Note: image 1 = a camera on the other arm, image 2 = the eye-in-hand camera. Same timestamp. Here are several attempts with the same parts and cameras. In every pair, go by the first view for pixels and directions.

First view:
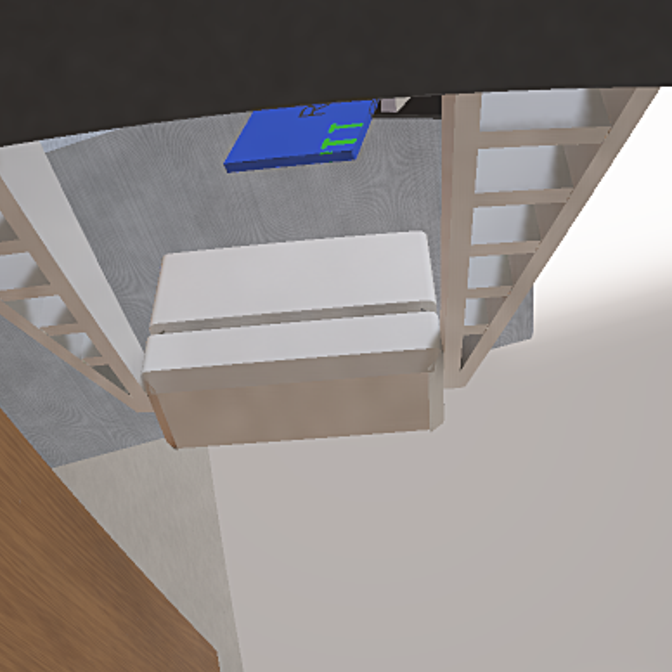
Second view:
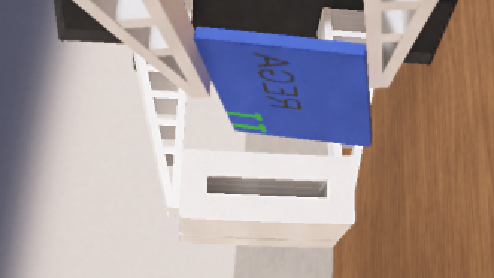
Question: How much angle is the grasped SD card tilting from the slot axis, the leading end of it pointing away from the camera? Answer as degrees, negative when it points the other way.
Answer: 4

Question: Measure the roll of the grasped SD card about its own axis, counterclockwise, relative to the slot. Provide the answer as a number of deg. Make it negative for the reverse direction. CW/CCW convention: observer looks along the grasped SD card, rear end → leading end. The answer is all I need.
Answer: -11

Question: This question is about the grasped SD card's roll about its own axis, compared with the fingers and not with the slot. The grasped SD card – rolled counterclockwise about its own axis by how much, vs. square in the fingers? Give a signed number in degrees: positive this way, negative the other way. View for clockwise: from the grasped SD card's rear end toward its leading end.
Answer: -11

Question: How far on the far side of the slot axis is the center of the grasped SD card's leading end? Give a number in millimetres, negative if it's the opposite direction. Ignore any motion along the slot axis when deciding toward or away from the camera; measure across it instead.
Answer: 0.3
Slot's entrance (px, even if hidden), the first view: (298, 282)
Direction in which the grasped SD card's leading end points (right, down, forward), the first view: [-0.22, 0.77, -0.61]

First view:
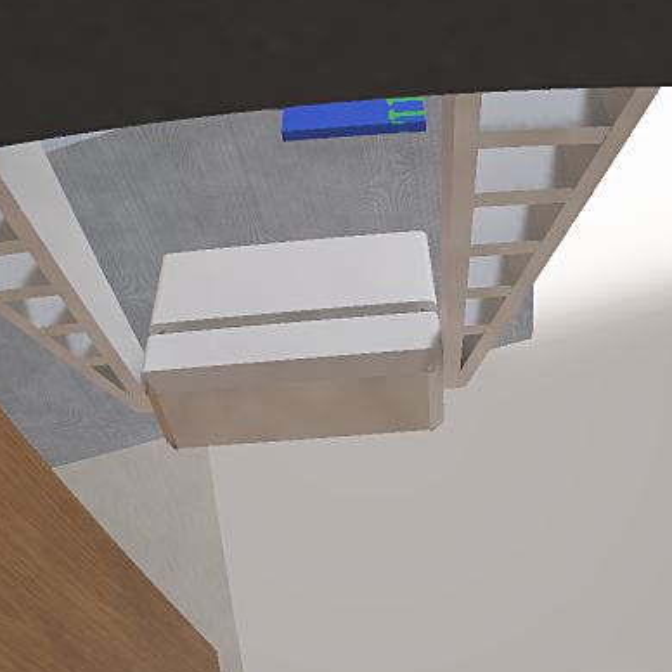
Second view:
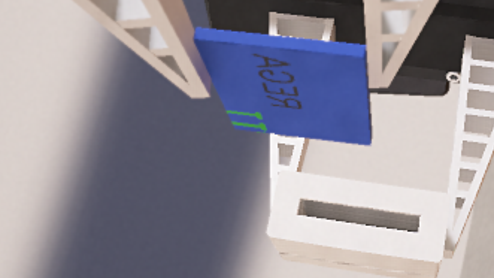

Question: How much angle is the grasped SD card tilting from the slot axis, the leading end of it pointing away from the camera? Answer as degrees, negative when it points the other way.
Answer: 0

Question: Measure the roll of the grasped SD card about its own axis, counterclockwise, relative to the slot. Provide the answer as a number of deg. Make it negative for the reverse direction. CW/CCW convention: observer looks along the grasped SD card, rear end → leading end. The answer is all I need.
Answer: 1

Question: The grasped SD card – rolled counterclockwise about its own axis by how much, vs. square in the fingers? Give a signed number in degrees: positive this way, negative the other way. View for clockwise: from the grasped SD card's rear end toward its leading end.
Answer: -11

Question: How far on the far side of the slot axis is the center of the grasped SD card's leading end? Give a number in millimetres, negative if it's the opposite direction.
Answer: -5.3
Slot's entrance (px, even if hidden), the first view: (298, 282)
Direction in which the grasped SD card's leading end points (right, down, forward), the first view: [0.04, 0.75, -0.66]

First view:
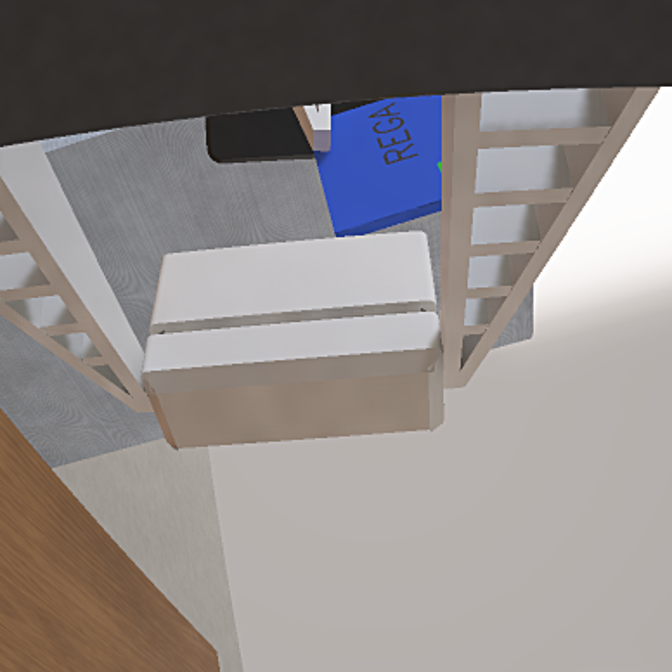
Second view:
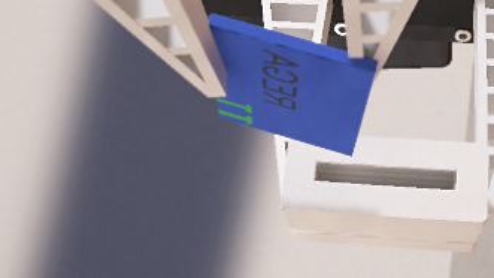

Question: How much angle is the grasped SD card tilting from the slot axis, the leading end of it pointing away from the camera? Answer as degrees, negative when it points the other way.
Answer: 0

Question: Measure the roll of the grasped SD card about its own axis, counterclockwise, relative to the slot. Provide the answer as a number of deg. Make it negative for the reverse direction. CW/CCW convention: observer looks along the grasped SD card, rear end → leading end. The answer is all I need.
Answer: -10

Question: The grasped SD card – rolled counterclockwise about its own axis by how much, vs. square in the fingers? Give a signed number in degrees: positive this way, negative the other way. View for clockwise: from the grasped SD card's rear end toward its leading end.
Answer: -18

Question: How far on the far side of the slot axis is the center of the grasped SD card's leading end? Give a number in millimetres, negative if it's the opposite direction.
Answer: -4.2
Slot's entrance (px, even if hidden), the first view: (298, 282)
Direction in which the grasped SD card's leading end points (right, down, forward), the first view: [0.19, 0.73, -0.65]

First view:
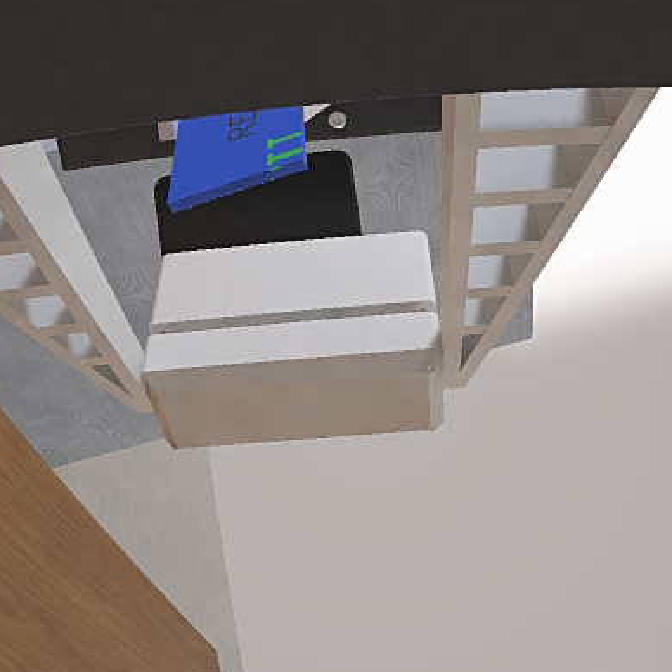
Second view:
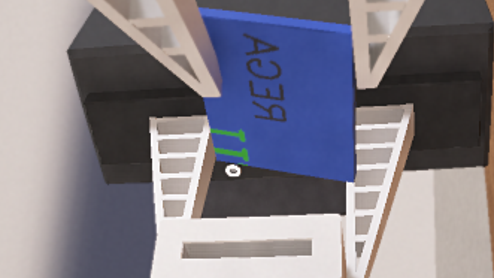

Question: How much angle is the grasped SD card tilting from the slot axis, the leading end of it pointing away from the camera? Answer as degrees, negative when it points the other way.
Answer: 1

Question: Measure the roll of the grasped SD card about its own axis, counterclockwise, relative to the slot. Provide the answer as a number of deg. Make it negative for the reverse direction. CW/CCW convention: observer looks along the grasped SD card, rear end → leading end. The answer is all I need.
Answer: -13

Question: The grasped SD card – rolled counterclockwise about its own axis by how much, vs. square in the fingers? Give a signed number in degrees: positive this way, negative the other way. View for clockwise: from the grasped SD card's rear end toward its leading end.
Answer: -13
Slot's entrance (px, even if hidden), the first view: (298, 282)
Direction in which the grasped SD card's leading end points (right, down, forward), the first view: [0.09, 0.76, -0.64]
